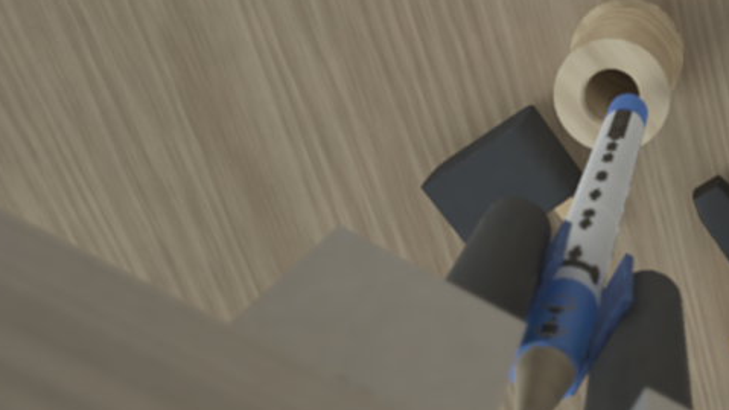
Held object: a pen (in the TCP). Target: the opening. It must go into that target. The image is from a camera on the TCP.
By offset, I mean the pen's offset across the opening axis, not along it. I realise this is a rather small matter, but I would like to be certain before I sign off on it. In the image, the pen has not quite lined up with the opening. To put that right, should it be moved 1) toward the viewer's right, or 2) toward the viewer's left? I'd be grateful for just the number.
2
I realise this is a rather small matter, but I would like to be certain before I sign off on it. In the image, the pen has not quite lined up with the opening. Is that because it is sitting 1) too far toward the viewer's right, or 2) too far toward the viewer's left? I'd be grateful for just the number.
1
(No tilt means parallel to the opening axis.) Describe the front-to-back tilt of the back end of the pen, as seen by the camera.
Leaning away from the camera
